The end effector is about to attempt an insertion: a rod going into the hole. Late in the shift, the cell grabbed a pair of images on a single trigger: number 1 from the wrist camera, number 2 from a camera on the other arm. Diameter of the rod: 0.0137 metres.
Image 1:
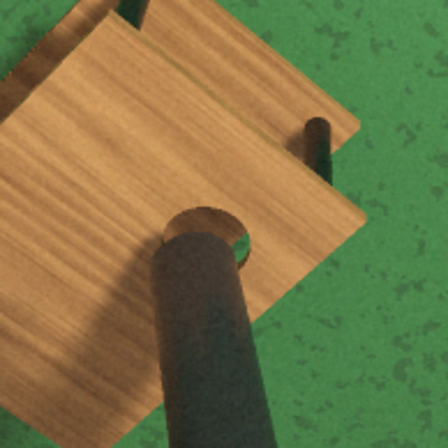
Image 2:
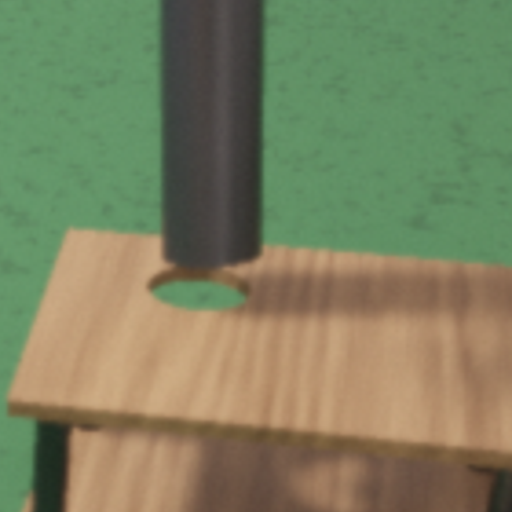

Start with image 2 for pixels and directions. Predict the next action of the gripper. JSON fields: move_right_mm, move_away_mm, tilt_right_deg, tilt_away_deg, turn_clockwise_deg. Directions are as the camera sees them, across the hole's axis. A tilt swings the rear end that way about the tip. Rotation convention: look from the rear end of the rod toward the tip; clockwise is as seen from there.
{"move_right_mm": -1.3, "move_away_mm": 1.0, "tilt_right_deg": 5, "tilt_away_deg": -11, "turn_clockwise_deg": 0}
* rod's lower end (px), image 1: x=192, y=267
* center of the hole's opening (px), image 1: x=205, y=244
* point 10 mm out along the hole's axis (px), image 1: x=199, y=284
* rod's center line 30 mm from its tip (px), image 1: x=217, y=412
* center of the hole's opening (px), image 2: x=198, y=288
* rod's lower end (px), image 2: x=211, y=256
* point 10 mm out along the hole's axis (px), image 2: x=205, y=221
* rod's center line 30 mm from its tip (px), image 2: x=211, y=33
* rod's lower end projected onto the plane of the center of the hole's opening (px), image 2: x=208, y=291
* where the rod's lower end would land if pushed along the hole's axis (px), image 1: x=196, y=246
